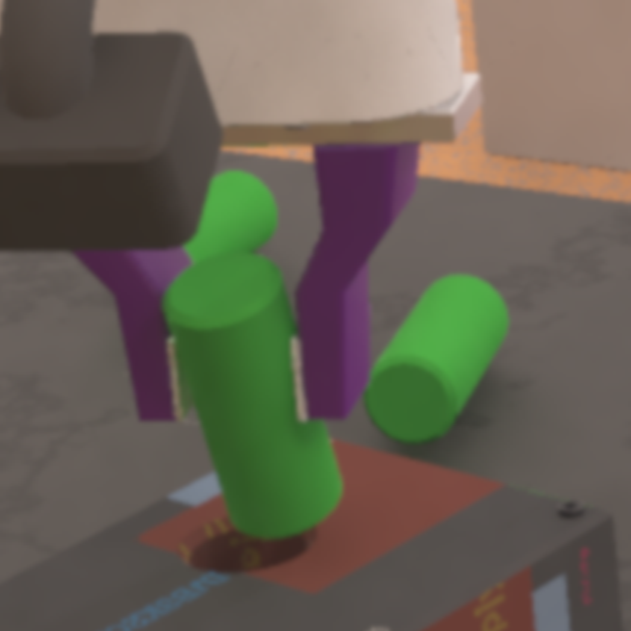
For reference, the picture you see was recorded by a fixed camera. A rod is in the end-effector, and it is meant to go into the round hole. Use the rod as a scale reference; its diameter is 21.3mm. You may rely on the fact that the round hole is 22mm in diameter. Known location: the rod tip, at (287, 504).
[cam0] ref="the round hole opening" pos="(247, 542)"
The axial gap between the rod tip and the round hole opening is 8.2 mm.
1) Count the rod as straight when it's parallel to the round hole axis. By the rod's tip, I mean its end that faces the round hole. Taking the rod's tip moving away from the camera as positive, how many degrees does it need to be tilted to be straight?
-15°

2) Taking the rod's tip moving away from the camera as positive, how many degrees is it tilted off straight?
15°

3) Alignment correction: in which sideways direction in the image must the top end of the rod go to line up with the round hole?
Right

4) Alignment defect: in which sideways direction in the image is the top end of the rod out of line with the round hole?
Left
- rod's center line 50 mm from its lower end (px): (222, 288)
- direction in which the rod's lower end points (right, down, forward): [0.16, 0.84, 0.51]
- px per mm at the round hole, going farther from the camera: 2.2
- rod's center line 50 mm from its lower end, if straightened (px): (258, 247)
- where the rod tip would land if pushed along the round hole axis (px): (291, 545)
